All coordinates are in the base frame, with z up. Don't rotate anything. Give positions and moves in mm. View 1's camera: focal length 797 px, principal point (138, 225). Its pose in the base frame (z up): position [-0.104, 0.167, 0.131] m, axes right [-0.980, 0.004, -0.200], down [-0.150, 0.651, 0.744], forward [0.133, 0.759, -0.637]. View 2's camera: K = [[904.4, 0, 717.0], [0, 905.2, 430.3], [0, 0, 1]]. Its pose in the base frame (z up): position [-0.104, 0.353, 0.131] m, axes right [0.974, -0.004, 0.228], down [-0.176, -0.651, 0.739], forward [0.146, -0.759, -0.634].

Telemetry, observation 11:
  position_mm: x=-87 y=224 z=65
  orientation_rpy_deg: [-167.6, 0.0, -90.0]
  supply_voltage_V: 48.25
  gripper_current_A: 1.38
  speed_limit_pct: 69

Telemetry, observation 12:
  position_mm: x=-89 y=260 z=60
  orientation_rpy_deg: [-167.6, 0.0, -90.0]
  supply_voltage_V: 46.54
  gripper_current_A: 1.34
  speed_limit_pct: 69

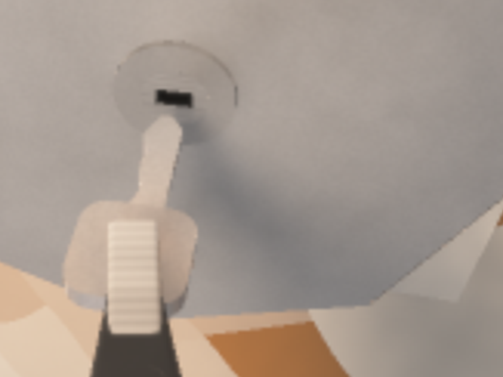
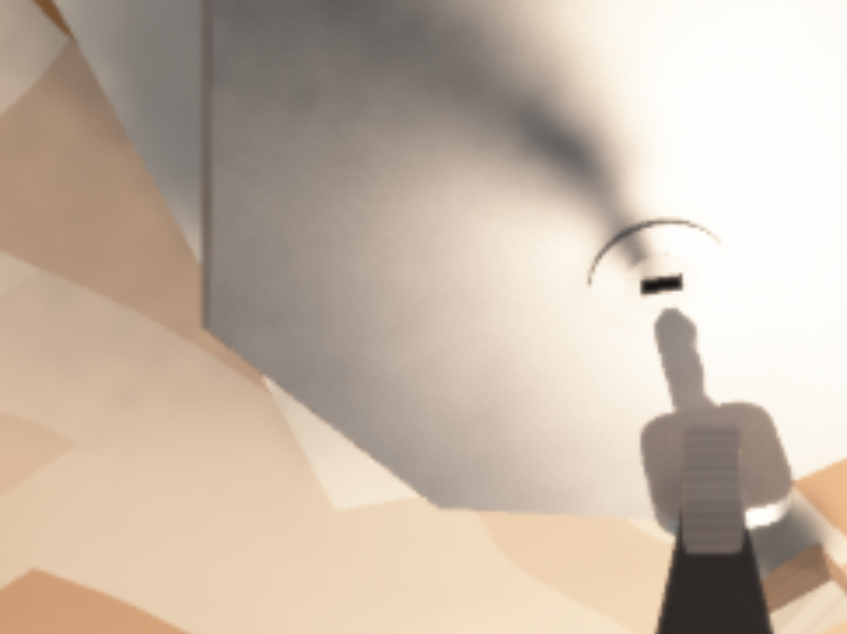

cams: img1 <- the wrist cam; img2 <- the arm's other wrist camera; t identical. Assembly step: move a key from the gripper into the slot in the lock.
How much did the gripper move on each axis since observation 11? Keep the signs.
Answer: x=-2 y=36 z=-5

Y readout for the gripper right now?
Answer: 260 mm

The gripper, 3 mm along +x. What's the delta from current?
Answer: x=3 y=0 z=0

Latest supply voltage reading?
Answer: 46.54 V

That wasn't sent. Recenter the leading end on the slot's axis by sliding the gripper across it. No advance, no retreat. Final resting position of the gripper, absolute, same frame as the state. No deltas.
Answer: x=-89 y=260 z=60
